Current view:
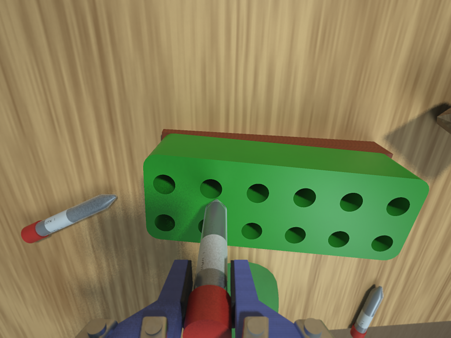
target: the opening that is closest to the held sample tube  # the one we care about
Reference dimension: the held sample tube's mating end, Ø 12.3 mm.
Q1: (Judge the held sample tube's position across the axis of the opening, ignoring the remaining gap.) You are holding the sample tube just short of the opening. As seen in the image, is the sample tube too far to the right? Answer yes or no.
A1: Yes

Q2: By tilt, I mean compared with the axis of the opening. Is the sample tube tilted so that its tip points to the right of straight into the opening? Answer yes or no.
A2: no

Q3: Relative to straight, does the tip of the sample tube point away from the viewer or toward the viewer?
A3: away

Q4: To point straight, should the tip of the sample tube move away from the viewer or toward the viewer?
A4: toward

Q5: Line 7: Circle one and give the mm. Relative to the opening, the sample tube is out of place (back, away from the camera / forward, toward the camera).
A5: Back, away from the camera, 7 mm

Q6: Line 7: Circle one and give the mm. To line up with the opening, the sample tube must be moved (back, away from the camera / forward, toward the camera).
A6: Forward, toward the camera, 7 mm
